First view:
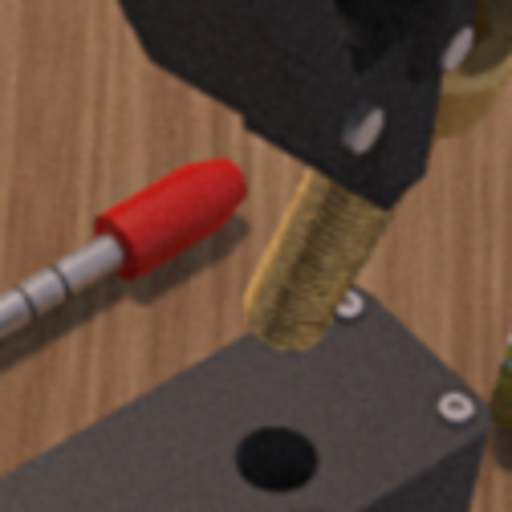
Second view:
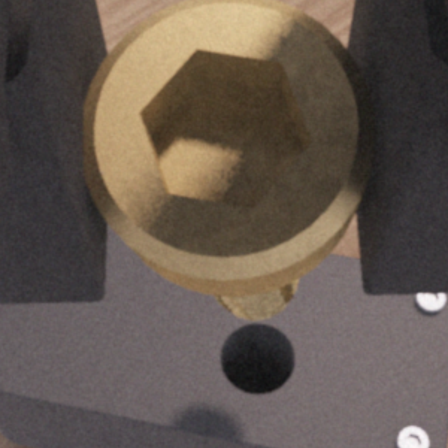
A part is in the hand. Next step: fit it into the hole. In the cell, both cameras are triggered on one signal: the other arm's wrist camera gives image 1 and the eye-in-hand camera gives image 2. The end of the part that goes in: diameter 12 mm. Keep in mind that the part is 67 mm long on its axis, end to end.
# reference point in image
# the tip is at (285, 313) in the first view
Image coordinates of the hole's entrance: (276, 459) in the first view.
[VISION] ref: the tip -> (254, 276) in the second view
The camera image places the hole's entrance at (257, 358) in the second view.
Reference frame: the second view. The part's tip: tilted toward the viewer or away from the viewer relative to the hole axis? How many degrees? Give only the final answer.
16° away

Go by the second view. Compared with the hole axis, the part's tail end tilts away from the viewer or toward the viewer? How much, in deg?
16° toward

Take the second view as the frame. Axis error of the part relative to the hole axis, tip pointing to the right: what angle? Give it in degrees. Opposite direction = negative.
2

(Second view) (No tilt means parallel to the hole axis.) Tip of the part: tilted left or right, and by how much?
Right by 2°

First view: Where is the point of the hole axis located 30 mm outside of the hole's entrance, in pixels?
(292, 321)

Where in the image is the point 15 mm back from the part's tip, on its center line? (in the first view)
(315, 257)

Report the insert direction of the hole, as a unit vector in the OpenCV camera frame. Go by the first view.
[0.00, 0.54, 0.84]

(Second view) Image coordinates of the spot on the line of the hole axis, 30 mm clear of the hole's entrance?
(260, 286)

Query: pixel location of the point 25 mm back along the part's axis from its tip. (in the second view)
(247, 245)

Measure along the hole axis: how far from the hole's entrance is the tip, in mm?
32 mm

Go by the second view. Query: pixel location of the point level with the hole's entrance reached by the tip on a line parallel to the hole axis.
(252, 354)

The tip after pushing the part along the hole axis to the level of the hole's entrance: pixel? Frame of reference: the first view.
(269, 460)

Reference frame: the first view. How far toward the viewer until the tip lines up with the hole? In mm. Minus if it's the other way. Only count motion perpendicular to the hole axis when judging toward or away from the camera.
0
